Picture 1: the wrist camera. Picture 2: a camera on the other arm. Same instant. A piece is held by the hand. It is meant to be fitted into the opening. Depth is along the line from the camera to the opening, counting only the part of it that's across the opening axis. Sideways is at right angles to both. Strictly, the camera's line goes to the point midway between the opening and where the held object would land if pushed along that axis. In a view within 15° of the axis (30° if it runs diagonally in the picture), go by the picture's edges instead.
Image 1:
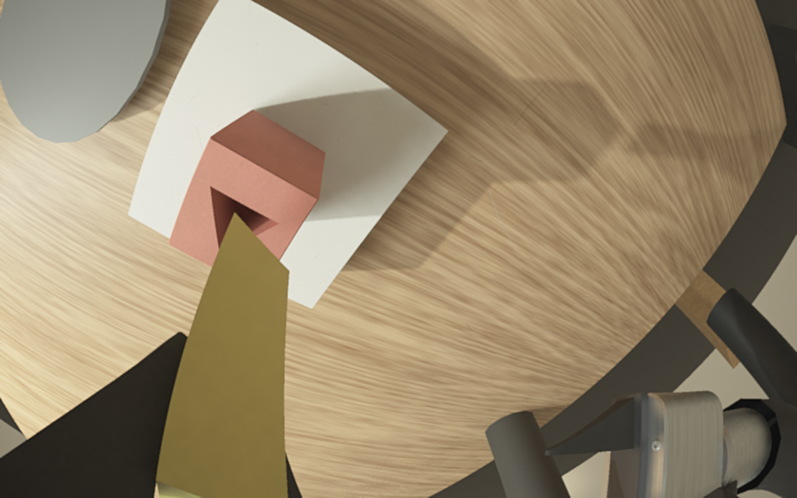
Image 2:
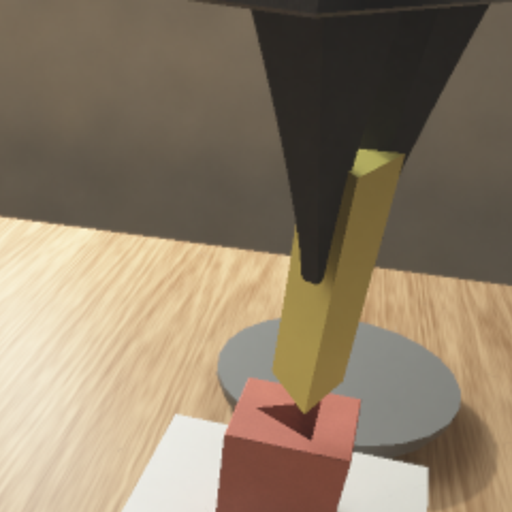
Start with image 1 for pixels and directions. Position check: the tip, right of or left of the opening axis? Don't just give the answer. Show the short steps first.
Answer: Tip at [245, 255], opening at [235, 222]
Gap along the axis ≈ 13.9 mm
Pushed straight in, it lands at [256, 228]
Its miss has a component of 21.6 px right
Scale that way ≈ 3.47 px/mm
Offset = 21.6 / 3.47 = 6.2 mm
So: Right

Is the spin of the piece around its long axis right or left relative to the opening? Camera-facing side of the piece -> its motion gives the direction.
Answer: Right

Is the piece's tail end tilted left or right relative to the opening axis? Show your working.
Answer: Tip at [245, 255]
50 mm back along its center line: [207, 452]
If it were straight, that would be at [188, 447]
The difference has a component of 20.2 px right
At about 6.9 px/mm, that's 20.2 / 6.9 = 2.9 mm
Its tail end leans asin(2.9 / 50) = 3° that way, so its tip points left
So: Right

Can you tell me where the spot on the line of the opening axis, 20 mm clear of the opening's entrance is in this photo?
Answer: [214, 263]

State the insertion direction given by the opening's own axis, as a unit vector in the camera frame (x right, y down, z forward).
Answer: [-0.16, -0.52, 0.84]

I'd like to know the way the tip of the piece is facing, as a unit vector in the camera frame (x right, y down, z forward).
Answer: [-0.21, -0.54, 0.81]

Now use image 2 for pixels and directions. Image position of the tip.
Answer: [306, 388]

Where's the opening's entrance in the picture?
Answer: [296, 416]

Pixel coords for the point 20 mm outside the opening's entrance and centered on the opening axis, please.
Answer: [307, 357]

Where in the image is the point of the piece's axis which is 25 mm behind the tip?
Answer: [324, 306]

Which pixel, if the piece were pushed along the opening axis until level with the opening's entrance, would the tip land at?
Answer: [297, 428]

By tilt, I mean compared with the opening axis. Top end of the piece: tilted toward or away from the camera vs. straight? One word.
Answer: toward

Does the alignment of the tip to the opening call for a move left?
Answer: Yes
